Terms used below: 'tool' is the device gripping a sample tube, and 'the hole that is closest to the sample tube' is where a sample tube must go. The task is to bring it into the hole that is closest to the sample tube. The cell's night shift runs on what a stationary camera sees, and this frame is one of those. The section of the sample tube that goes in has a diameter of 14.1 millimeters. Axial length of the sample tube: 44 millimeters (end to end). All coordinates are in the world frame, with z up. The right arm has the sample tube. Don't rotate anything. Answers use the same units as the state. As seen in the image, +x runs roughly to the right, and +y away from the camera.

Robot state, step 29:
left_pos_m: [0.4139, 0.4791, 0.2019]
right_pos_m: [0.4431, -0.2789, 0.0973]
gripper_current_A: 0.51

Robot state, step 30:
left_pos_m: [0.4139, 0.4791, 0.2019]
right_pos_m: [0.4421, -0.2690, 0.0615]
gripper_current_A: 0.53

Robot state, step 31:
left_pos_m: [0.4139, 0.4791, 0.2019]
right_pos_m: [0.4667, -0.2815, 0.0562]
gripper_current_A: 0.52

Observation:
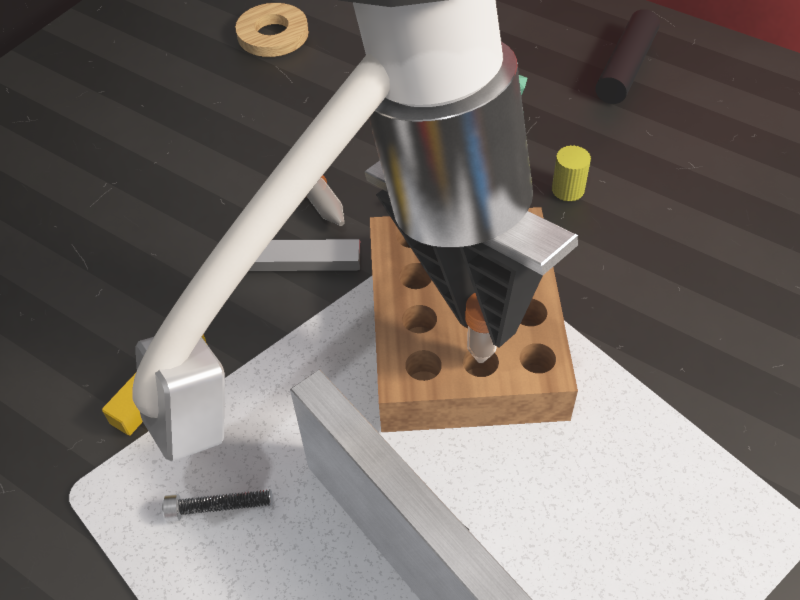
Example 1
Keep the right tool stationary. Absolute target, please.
[0.4667, -0.2815, 0.0562]
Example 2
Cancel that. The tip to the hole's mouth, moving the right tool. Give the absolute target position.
[0.4667, -0.2815, 0.0547]
